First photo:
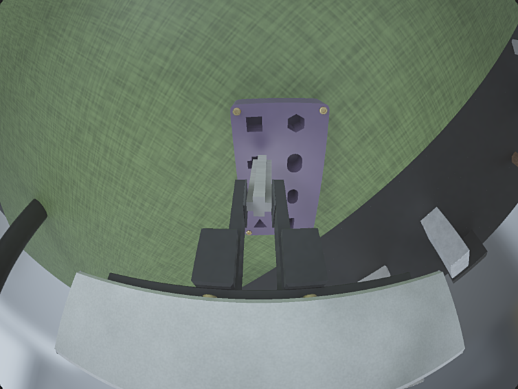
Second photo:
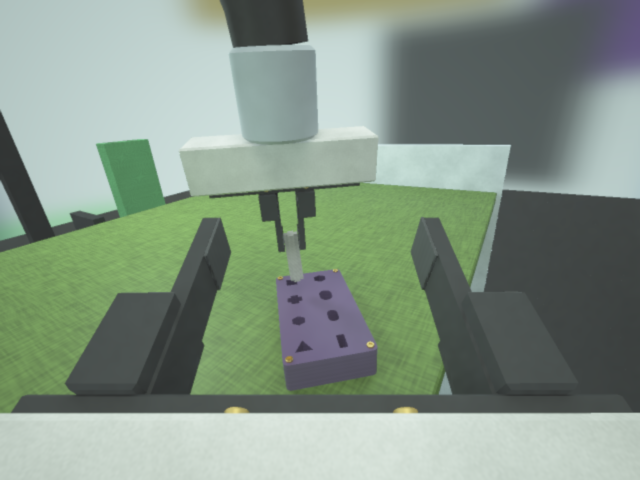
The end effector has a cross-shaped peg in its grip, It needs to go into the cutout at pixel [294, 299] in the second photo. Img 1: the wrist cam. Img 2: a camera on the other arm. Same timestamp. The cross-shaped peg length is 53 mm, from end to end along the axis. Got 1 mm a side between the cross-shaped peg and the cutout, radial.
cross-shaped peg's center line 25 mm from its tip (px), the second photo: [293, 257]
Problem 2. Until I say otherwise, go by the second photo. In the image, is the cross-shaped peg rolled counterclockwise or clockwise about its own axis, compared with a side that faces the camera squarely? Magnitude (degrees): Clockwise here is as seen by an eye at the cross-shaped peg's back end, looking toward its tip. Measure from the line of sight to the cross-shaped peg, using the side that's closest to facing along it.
Can't tell exactly from this view: probably between 25° clockwise and 7° counterclockwise. I'd look again from closer, or from another side.
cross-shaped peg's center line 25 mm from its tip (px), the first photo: [260, 180]
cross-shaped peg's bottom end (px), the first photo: [262, 163]
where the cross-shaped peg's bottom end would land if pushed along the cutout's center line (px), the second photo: [298, 293]
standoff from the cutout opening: 19.2 mm
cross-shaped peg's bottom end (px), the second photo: [297, 278]
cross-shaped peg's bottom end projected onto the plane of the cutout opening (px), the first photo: [262, 153]
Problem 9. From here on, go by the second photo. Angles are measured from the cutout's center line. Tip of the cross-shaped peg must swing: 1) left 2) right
1
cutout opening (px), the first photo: [256, 164]
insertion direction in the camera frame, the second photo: [0.06, 0.92, 0.39]
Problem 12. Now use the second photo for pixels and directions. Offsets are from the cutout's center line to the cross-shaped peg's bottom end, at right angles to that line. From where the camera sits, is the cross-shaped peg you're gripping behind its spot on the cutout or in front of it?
Behind
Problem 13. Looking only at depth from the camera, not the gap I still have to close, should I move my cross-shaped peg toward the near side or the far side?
Toward the near side.
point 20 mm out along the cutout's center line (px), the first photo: [256, 176]
